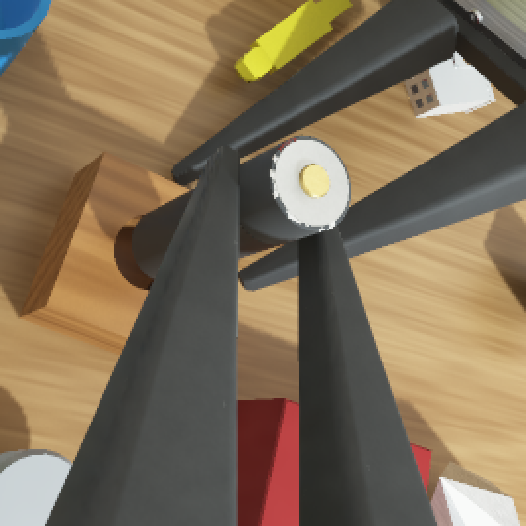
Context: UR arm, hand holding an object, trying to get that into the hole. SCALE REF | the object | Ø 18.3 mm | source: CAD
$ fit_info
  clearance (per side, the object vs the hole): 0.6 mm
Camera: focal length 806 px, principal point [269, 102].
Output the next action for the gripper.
It's lined up and straight, so slide it straight in.

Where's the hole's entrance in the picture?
[150, 251]

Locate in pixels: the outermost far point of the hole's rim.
[181, 238]

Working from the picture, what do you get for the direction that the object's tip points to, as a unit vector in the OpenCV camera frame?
[-0.52, 0.32, 0.79]

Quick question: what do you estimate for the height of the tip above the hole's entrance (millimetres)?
9

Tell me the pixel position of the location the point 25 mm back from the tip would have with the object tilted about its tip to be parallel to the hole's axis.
[211, 225]

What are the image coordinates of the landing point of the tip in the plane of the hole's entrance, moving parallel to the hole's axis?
[149, 251]
